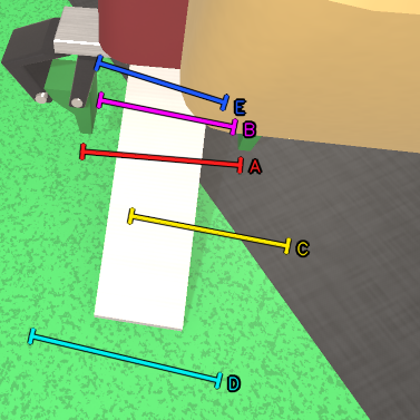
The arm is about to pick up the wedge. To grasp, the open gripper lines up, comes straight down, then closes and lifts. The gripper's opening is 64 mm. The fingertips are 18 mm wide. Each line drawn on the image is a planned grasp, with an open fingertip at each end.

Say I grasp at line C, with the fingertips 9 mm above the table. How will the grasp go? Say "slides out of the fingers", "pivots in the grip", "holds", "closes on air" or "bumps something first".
bumps something first
